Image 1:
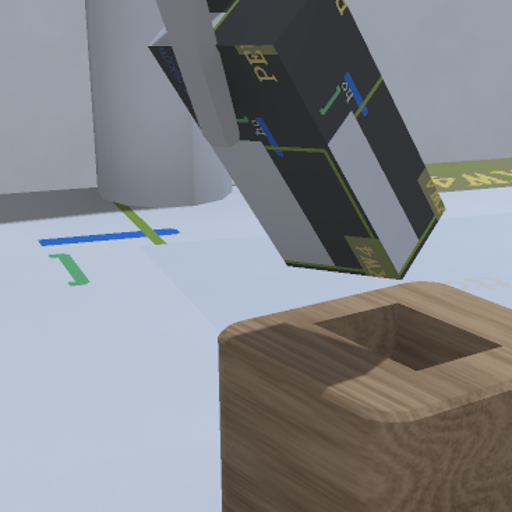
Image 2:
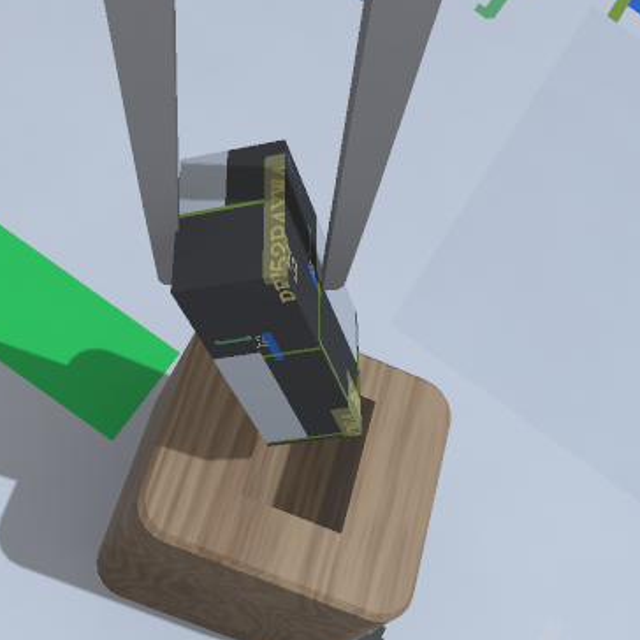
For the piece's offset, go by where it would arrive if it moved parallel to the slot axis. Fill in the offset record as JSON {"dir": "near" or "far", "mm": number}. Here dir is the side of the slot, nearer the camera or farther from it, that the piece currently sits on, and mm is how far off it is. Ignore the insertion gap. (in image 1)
{"dir": "near", "mm": 1.6}

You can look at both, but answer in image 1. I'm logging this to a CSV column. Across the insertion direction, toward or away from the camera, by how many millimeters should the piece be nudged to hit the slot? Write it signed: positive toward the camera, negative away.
-1.6

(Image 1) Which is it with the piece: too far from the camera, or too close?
Too close to the camera, 1.6 mm.

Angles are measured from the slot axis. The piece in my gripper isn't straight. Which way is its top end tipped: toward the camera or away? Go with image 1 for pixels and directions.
Toward the camera.

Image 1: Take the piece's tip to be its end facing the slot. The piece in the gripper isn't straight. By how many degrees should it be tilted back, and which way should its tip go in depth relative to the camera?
26°, tip toward the camera

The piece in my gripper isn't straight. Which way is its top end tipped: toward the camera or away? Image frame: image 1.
Toward the camera.

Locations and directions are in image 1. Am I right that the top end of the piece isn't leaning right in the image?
Yes

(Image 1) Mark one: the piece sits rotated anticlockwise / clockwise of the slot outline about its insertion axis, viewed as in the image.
anticlockwise

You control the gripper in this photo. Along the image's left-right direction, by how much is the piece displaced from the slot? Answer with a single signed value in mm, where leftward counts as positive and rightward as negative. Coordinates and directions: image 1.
+7.4 mm
